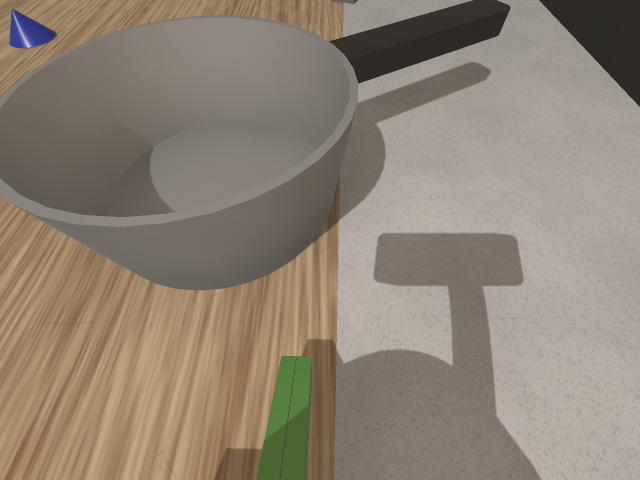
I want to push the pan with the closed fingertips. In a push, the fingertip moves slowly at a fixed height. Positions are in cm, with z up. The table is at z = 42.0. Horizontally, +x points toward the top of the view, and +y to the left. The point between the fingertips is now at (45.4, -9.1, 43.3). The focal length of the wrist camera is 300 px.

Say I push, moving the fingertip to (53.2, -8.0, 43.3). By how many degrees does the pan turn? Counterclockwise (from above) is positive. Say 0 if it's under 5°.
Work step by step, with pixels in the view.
The push goes from (297, 368) to (283, 205).
In the view, it goes mostly up.
The center of mass is at (224, 153). Projected to the push's height, it's at (229, 167).
The push's line passes right of the center of mass.
Pushing up, right of the center of mass, turns it counterclockwise.
Answer: 10
